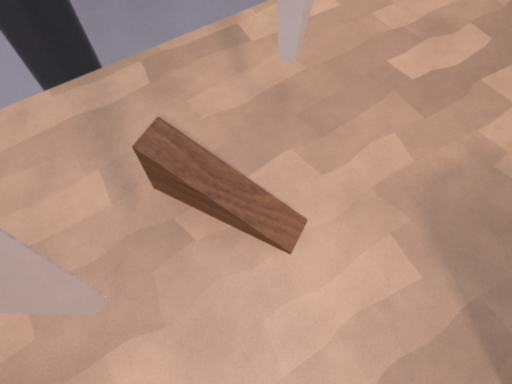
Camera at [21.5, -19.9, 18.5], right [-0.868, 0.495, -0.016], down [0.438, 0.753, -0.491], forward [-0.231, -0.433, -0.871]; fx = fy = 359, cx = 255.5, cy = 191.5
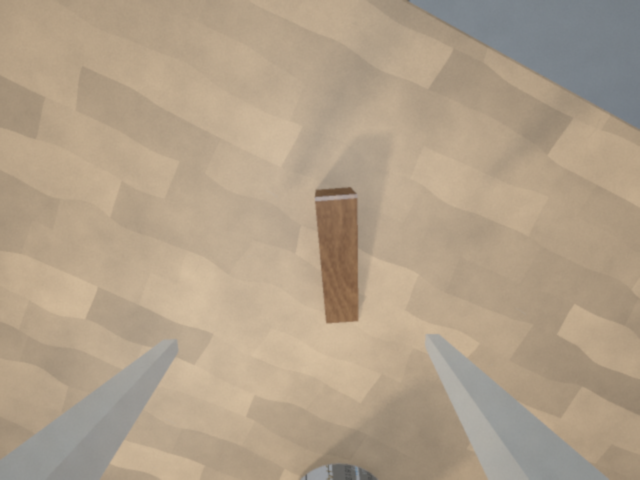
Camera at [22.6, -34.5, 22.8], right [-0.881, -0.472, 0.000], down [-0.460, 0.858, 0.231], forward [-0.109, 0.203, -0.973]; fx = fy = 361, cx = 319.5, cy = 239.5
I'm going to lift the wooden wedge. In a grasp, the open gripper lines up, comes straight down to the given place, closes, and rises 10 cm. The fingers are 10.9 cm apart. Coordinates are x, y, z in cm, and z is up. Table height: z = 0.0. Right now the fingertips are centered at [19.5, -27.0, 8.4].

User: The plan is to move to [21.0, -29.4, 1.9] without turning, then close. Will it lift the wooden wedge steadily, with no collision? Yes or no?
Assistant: Yes
